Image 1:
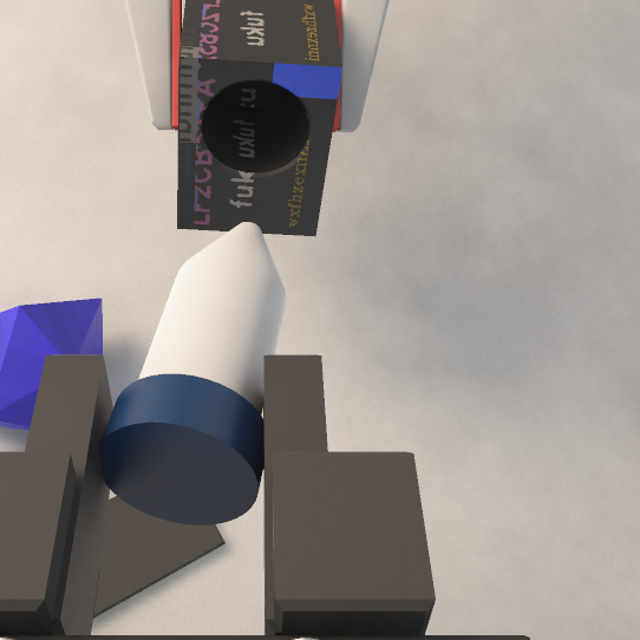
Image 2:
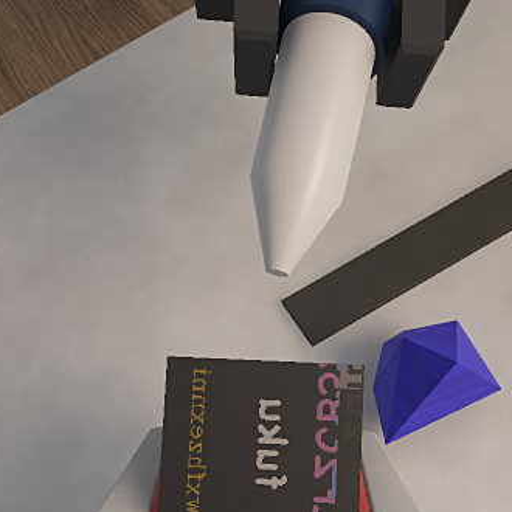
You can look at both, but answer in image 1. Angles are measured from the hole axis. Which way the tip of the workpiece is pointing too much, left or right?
It points too much to the right.
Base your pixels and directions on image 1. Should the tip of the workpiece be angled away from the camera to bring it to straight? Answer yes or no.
no
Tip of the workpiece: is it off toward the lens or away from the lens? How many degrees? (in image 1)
Away from the lens, 2°
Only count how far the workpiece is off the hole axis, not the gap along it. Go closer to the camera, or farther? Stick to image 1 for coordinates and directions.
Closer.
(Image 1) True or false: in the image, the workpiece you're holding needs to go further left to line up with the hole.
False
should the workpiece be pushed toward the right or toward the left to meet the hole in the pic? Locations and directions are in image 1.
toward the right
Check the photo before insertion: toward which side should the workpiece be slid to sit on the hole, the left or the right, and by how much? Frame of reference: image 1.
The right, 1 mm
